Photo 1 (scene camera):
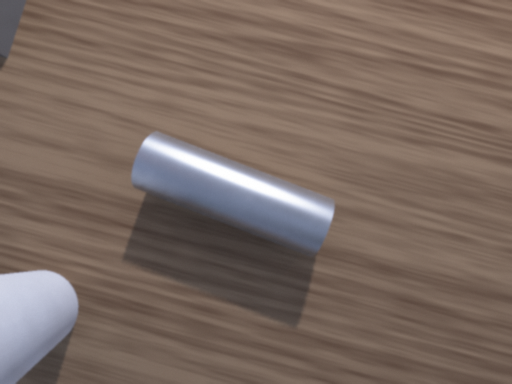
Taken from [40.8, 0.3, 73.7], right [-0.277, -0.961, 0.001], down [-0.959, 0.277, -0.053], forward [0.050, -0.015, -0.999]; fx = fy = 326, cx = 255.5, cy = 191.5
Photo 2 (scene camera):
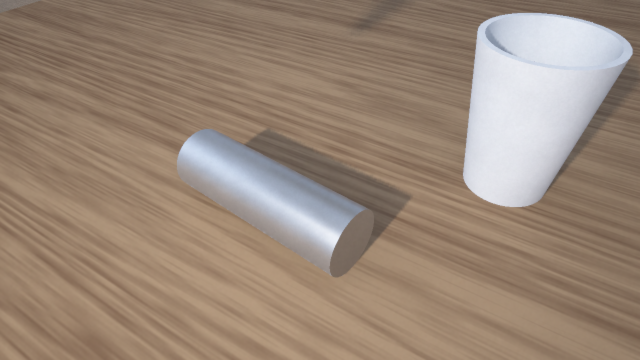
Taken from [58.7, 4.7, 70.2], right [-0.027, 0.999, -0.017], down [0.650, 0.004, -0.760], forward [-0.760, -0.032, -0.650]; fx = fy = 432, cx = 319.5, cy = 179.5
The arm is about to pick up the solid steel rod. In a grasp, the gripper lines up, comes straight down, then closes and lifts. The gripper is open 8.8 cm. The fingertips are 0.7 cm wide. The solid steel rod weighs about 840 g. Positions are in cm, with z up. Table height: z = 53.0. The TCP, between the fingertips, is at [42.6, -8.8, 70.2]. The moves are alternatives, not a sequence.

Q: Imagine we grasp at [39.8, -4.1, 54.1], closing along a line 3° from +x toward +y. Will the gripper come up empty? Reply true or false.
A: true

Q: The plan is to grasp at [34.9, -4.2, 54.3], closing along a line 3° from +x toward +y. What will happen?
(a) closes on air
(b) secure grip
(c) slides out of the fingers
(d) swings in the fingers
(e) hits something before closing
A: e

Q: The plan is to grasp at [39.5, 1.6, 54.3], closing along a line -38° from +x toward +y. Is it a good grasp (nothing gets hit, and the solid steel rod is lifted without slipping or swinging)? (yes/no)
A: yes
